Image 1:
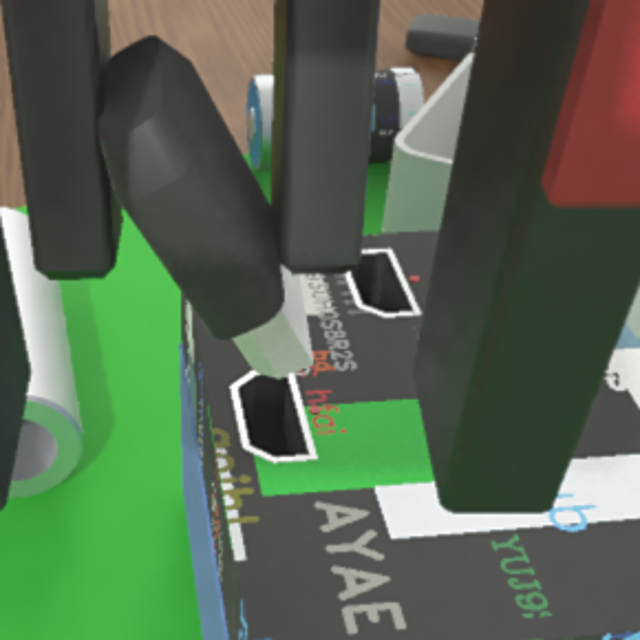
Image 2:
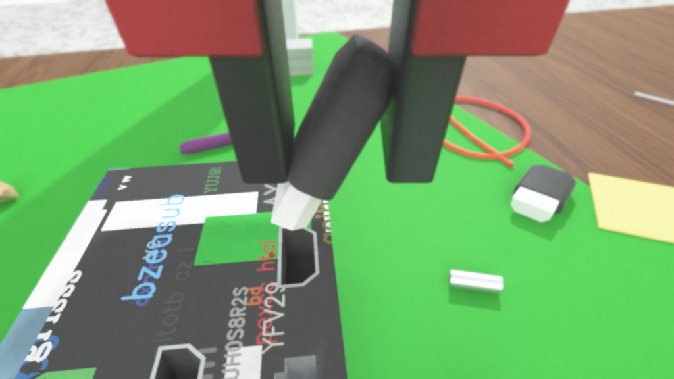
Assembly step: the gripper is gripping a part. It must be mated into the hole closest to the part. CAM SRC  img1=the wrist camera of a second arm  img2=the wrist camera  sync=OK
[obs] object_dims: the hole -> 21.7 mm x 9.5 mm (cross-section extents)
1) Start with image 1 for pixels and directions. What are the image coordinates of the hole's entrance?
[270, 414]
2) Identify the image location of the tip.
[279, 328]
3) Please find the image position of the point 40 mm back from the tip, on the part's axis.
[146, 112]
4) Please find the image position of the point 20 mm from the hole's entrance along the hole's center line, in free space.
[277, 313]
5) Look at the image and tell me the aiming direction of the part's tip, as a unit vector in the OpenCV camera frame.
[0.46, 0.52, 0.72]
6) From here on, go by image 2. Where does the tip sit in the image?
[291, 204]
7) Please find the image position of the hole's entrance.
[298, 253]
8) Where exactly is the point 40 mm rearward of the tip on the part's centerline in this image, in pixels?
[365, 67]
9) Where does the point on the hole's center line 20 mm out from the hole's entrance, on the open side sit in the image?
[291, 200]
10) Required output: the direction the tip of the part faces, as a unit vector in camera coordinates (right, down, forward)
[-0.45, 0.76, 0.47]
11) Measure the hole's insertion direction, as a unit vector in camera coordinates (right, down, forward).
[0.02, 0.78, 0.62]
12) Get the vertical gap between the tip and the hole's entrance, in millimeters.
18 mm
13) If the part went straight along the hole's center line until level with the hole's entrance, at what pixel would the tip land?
[297, 250]
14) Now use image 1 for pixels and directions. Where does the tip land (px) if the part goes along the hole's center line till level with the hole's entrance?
[273, 417]
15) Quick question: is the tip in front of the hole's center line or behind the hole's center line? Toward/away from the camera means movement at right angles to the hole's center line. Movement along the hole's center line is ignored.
In front
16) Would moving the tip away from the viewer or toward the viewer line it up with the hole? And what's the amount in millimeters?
Away, 1 mm
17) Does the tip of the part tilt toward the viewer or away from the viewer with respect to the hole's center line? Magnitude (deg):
Away, 10 degrees
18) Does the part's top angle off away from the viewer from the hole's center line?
No
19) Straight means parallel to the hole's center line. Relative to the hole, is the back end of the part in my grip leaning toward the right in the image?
No
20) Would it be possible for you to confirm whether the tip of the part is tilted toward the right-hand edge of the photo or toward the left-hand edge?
It is tilted toward the right-hand edge.
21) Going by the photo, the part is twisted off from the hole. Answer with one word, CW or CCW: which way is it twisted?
CW
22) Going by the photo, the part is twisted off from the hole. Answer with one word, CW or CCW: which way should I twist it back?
CCW
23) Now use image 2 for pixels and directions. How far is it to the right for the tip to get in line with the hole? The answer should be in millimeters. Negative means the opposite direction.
0
